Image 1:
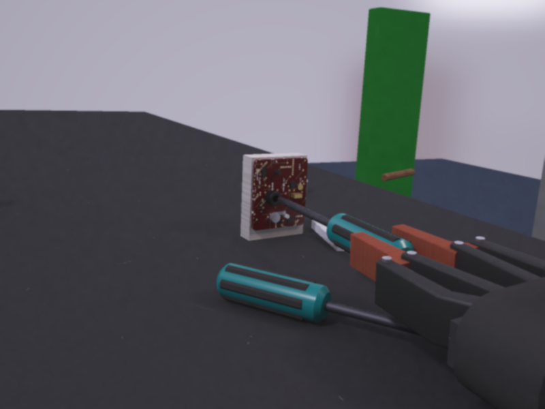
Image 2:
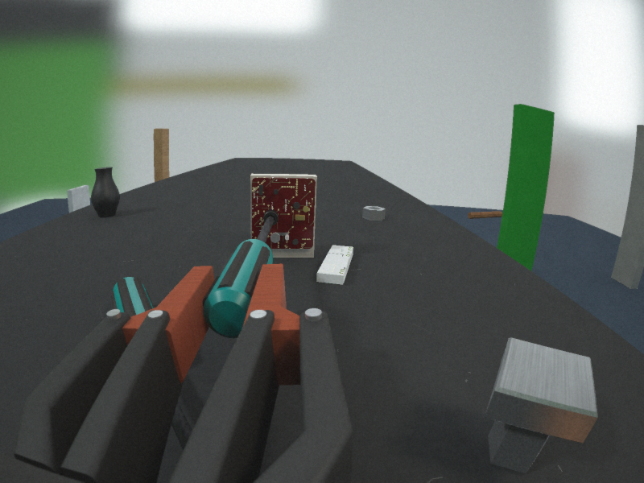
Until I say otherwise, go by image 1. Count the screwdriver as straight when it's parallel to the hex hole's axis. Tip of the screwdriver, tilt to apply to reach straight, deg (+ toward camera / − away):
4.5°
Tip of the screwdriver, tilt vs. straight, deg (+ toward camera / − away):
-4.5°
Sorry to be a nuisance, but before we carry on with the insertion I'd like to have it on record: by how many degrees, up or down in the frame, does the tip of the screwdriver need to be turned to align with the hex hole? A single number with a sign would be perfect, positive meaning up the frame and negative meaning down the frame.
-2.1°
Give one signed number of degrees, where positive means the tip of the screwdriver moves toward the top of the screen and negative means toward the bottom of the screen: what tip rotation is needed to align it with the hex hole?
-2.1
